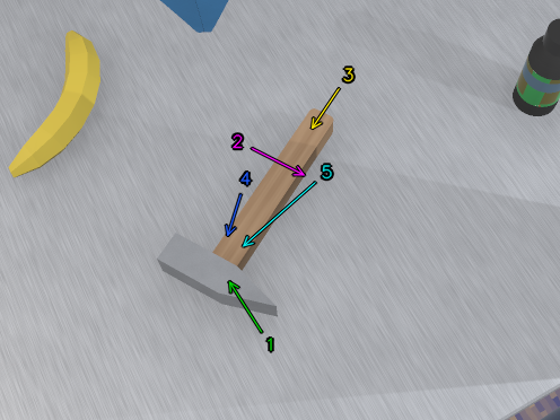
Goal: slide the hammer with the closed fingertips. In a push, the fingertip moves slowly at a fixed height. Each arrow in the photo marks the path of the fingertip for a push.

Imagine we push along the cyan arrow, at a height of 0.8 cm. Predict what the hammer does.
It slides, and turns counterclockwise by about 20° (seen from above).
